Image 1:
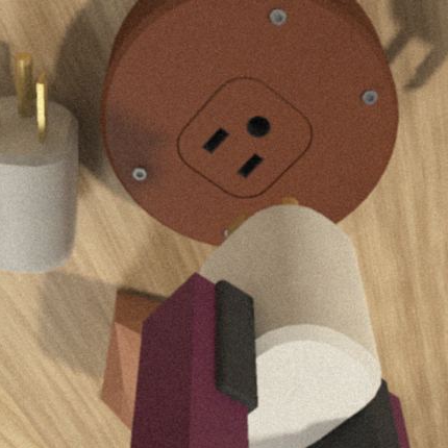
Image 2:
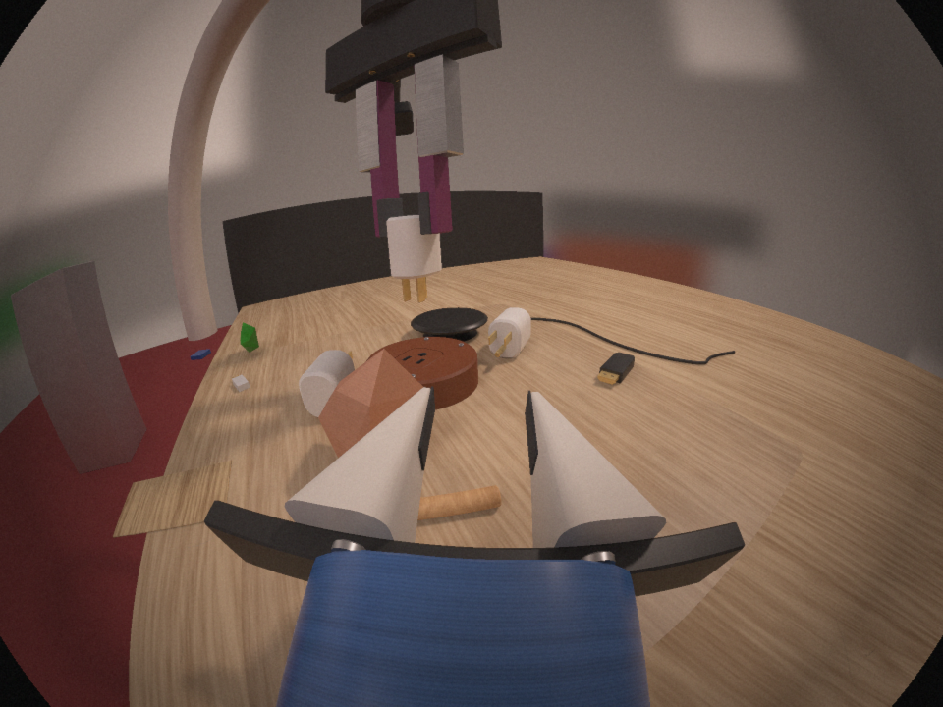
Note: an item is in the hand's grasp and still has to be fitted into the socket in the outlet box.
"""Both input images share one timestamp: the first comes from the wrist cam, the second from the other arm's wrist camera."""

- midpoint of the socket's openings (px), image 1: [244, 141]
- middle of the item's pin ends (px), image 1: [271, 220]
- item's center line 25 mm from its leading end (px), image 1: [278, 287]
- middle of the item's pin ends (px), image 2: [419, 299]
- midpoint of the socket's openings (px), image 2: [417, 357]
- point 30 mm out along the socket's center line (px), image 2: [413, 317]
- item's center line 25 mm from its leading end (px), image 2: [416, 264]
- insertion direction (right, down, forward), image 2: [0.05, 0.92, 0.38]
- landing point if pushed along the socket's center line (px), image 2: [424, 354]
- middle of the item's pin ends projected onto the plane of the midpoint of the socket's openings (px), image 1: [263, 131]

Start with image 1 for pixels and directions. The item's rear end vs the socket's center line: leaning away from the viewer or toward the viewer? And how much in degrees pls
toward, 1°

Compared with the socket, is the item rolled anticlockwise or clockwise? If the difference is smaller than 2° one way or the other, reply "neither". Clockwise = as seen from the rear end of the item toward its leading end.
neither

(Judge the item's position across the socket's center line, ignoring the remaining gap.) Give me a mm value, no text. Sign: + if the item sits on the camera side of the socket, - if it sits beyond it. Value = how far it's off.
2.6

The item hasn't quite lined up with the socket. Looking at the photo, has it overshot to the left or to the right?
It has overshot to the right.
